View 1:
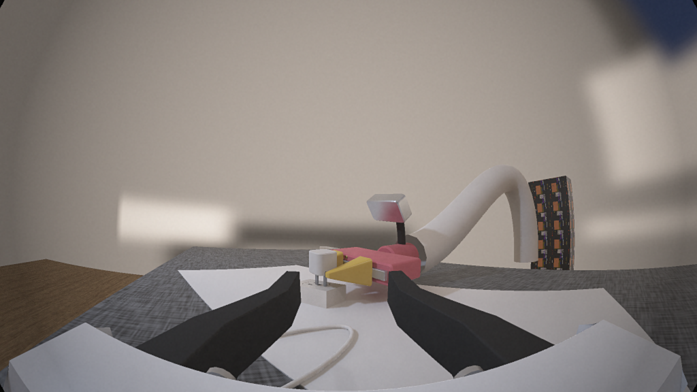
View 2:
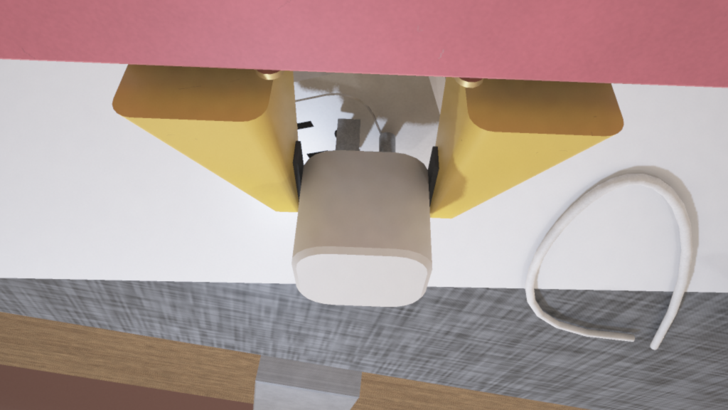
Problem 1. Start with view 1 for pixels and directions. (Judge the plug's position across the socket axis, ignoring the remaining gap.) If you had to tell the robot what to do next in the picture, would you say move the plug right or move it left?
I'd say move it left.
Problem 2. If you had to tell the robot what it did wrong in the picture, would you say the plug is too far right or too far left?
I'd say it's too far right.
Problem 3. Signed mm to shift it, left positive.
9 mm
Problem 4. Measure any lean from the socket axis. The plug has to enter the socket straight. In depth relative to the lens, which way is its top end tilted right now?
Toward the lens
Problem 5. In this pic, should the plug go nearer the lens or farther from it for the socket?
Farther
